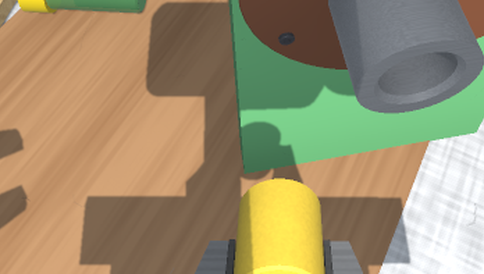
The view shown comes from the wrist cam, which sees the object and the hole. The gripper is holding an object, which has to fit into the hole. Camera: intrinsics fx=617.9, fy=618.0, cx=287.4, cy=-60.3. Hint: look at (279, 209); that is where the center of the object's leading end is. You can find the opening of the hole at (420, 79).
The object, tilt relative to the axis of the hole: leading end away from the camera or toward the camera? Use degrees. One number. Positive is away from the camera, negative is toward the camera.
+25

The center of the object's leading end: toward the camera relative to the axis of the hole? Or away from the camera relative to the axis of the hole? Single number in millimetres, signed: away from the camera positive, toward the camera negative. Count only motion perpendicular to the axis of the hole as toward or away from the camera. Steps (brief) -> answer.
Leading end at (279, 209), hole at (420, 79)
Gap along the axis ≈ 28.4 mm
Pushed straight in, it lands at (259, 97)
Its miss has a component of 25.9 px toward the camera
Scale that way ≈ 1.84 px/mm
Offset = 25.9 / 1.84 = 14.1 mm
So: -14.1

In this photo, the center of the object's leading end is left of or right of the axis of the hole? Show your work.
Leading end at (279, 209), hole at (420, 79)
Gap along the axis ≈ 28.4 mm
Pushed straight in, it lands at (259, 97)
Its miss has a component of 159.1 px left
Scale that way ≈ 3.81 px/mm
Offset = 159.1 / 3.81 = 41.8 mm
So: Left

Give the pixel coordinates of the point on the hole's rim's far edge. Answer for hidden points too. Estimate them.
(421, 97)

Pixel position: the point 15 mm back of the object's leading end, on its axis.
(279, 269)

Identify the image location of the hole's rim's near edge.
(418, 58)

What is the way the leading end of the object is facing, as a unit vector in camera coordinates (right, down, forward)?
[0.00, -0.40, 0.92]

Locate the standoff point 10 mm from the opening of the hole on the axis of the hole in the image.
(432, 112)
